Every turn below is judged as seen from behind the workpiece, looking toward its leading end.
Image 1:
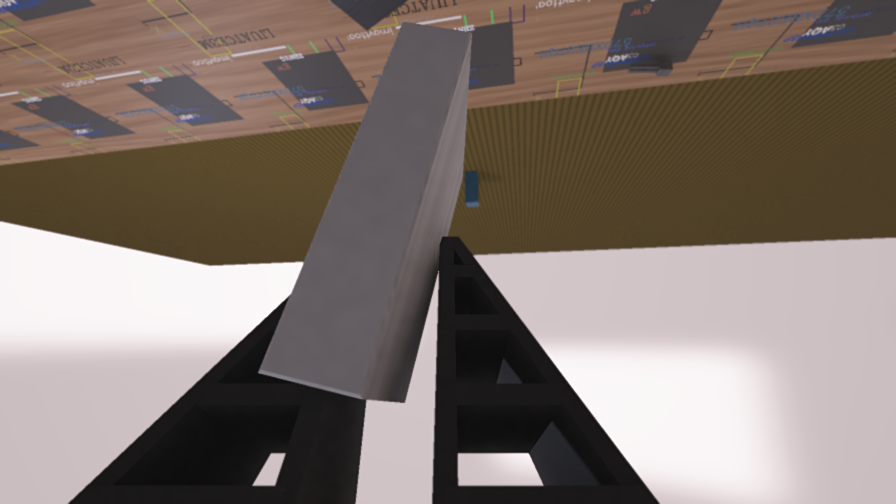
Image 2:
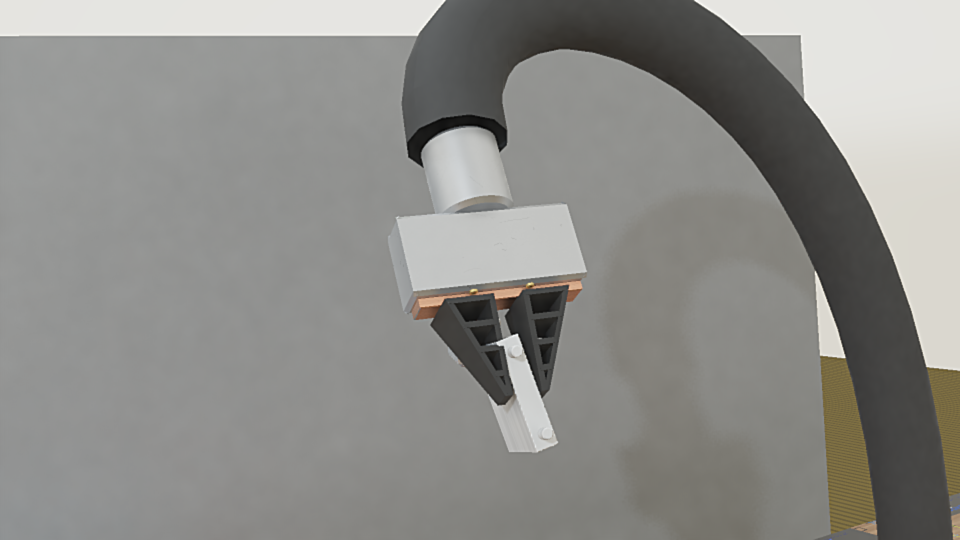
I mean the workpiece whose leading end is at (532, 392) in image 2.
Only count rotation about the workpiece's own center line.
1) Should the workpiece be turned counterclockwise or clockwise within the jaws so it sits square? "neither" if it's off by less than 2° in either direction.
counterclockwise

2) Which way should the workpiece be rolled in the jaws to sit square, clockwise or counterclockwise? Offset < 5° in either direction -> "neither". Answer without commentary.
counterclockwise
